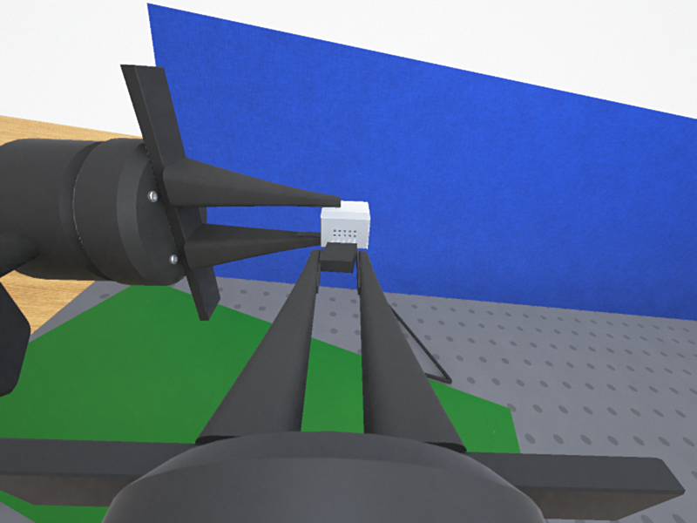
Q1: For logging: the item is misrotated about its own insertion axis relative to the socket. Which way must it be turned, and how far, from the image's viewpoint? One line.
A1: clockwise 5 degrees

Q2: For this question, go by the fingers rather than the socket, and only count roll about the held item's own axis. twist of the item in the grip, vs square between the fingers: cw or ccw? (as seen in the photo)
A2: ccw

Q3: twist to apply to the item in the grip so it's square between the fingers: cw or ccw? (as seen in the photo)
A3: cw

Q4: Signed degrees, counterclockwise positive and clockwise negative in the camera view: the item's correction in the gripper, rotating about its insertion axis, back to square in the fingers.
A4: -5°

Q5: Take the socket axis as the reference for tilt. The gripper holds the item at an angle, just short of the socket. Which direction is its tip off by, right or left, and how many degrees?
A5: Right, 9 degrees

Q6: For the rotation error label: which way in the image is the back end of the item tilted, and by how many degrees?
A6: Left, 9°

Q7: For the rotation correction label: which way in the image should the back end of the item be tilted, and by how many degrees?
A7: Right, 9°
